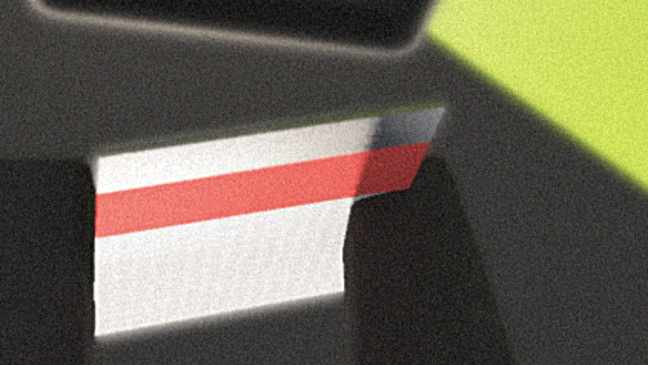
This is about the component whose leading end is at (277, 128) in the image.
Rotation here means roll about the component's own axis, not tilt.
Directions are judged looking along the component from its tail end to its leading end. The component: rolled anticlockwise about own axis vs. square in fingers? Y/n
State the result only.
No
